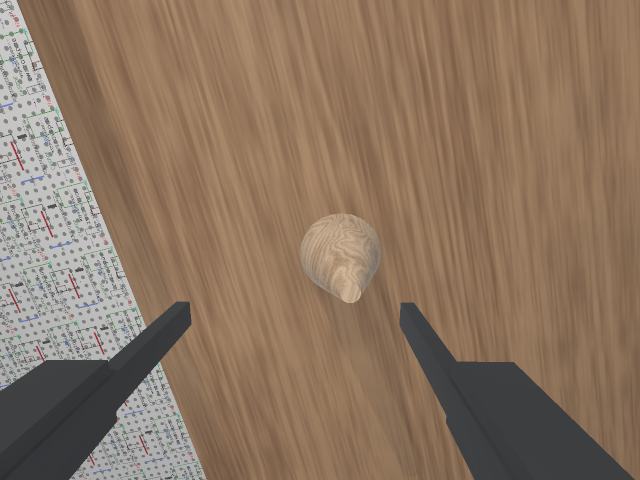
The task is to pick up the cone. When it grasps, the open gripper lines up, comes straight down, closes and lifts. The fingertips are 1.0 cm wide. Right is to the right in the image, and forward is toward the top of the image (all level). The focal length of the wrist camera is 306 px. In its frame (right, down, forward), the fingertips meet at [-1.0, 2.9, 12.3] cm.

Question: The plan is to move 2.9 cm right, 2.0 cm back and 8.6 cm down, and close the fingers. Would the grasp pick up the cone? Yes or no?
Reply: Yes
